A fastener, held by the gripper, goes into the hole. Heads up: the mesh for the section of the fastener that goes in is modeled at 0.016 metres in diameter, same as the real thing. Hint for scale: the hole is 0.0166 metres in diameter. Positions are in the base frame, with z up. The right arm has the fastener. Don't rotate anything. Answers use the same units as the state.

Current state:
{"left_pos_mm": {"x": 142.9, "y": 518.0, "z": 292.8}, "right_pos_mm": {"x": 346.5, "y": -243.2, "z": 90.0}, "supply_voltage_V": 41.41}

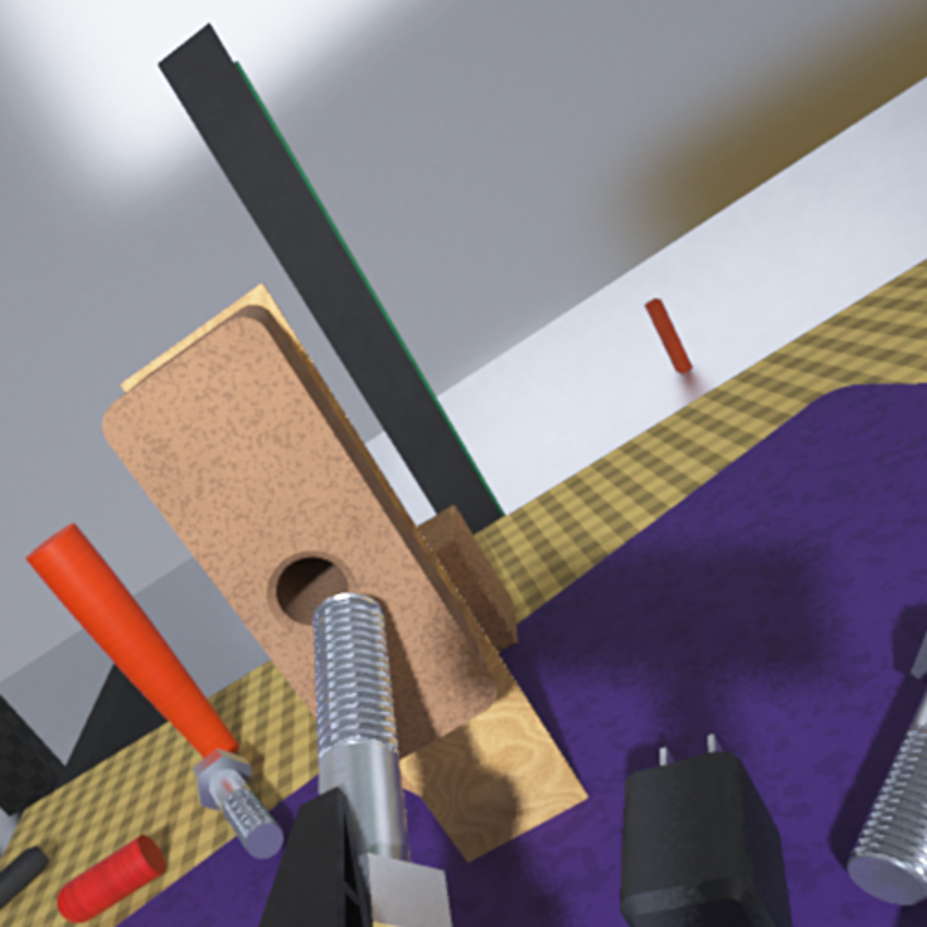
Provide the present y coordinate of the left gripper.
518.0
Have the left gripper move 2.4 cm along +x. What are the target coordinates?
{"x": 166.9, "y": 518.0, "z": 292.8}
